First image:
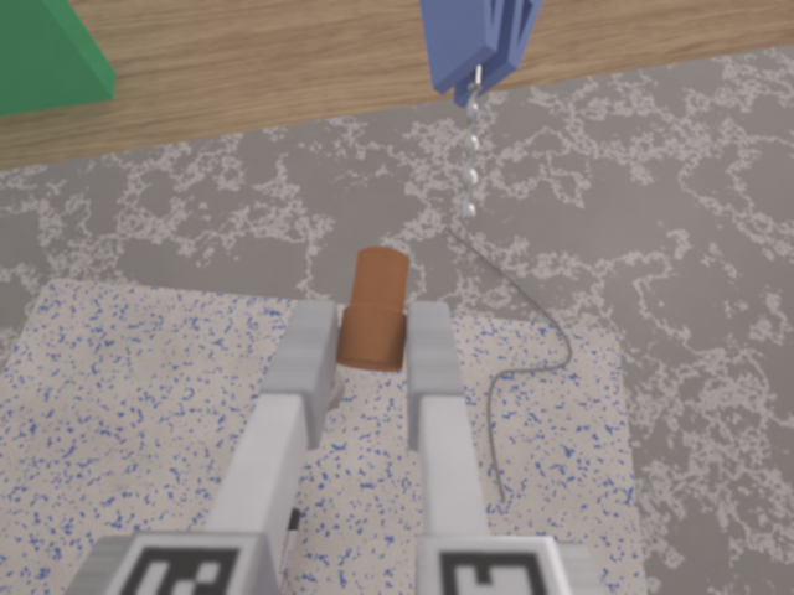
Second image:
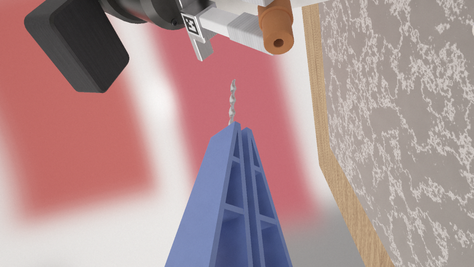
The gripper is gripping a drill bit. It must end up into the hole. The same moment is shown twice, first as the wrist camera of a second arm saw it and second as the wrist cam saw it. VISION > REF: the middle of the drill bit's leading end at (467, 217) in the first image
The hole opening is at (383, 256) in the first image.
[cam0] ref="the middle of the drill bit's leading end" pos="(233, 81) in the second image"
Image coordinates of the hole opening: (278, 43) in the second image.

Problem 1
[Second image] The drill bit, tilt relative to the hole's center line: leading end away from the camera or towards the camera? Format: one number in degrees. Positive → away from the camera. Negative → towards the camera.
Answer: 1
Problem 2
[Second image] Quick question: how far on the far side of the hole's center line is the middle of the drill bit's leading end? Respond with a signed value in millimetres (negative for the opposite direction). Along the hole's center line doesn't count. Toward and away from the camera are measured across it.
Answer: 22
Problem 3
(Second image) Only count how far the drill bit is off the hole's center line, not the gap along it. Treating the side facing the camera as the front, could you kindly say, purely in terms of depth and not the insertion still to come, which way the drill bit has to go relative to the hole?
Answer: Toward the front
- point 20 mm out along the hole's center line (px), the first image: (392, 191)
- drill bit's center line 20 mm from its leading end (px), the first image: (472, 136)
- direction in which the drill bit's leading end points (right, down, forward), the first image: [-0.09, 0.97, -0.24]
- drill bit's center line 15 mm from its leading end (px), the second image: (232, 102)
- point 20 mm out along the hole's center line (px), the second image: (282, 73)
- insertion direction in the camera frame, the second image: [-0.01, -0.82, 0.57]
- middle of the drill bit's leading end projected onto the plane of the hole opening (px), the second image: (233, 80)
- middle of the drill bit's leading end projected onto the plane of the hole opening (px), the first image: (467, 220)
